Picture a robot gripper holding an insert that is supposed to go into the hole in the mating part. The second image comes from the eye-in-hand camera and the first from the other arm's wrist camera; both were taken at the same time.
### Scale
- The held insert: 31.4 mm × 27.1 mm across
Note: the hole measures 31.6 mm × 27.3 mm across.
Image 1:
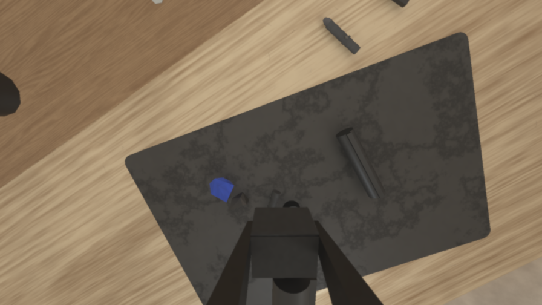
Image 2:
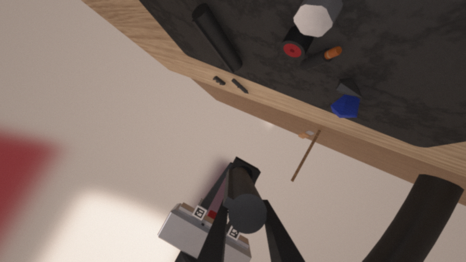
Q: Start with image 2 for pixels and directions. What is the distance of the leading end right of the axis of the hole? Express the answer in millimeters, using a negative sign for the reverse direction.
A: -7
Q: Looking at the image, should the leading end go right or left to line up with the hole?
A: Right
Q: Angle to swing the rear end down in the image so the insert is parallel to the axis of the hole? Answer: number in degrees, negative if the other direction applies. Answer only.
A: 1.2
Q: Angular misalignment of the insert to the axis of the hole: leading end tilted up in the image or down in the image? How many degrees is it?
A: Down, 1.2 degrees
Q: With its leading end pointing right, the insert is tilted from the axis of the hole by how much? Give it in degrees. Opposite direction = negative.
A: -1.5
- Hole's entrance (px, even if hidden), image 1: [282, 258]
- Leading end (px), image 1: [291, 275]
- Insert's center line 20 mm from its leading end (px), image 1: [290, 298]
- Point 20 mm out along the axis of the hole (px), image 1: [282, 282]
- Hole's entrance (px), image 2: [243, 175]
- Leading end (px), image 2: [238, 176]
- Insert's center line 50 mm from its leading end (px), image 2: [241, 186]
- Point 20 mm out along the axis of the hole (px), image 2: [244, 178]
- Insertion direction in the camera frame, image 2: [0.01, 0.04, 1.00]
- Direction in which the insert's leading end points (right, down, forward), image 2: [-0.01, 0.06, 1.00]
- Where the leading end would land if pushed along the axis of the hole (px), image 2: [238, 174]
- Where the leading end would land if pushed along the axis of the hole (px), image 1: [291, 261]
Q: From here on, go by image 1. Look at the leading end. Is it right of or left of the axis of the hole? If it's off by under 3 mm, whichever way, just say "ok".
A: Right
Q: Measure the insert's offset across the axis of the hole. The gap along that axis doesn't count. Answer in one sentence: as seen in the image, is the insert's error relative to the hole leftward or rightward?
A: Its error is rightward.
